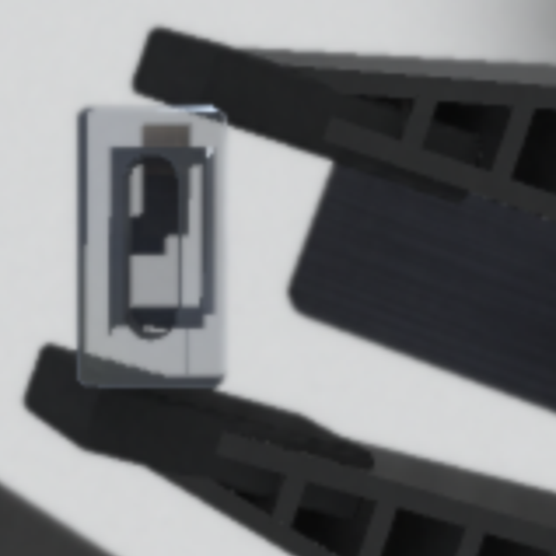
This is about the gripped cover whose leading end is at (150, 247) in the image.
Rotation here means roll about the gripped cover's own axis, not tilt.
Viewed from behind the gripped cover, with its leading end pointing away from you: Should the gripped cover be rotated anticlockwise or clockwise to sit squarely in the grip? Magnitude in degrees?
anticlockwise, 19 degrees
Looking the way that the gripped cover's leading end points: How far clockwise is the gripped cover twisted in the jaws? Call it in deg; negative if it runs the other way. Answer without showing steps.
19
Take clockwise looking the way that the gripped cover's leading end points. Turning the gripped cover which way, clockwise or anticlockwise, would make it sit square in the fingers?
anticlockwise
